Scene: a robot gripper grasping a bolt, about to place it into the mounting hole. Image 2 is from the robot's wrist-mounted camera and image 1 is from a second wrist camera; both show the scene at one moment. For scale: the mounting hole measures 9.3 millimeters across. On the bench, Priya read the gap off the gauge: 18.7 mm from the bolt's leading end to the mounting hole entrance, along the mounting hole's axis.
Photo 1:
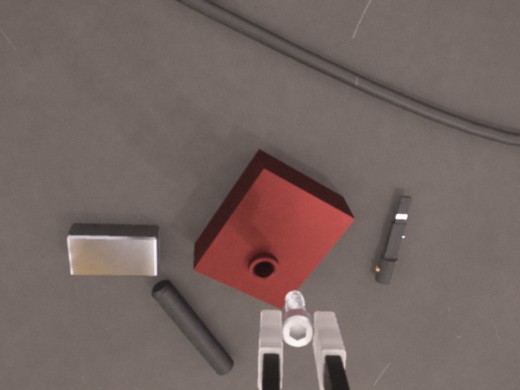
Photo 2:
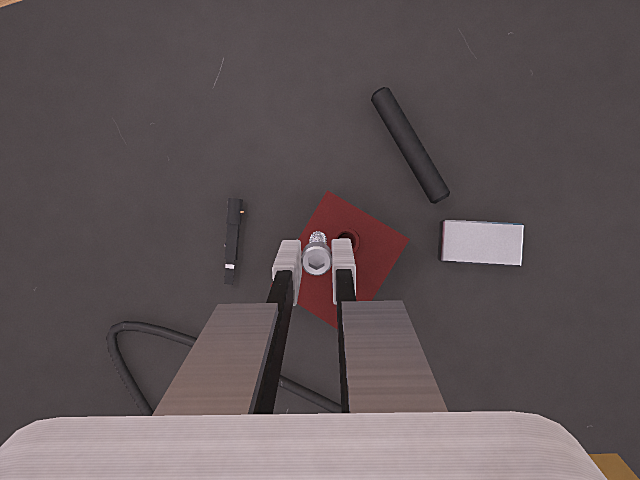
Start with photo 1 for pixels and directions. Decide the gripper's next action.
Swing the bolt's back end 4° right and 18° away from the camera, pivoting on its tip. Move the bolt 11 mm left and 4 mm toward the camera. Then push it straight in.

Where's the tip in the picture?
[294, 298]

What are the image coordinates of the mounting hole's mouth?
[264, 270]

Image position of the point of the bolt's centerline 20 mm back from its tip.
[296, 319]

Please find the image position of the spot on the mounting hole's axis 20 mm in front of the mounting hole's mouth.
[269, 299]

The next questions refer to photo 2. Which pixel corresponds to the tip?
[318, 239]

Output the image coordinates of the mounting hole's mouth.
[345, 241]

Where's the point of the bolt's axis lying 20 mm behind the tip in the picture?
[317, 252]

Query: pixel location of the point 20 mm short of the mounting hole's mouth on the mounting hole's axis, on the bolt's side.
[341, 242]

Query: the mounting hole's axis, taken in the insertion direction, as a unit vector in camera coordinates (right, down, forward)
[0.15, 0.00, 0.99]

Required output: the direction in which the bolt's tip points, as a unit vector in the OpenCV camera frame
[0.02, -0.29, 0.96]

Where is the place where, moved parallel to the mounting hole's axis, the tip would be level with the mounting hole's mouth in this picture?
[323, 238]

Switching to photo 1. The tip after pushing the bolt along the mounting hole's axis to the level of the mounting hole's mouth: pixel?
[288, 272]

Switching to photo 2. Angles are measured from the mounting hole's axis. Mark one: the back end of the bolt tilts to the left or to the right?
right

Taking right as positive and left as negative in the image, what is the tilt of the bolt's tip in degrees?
-7°
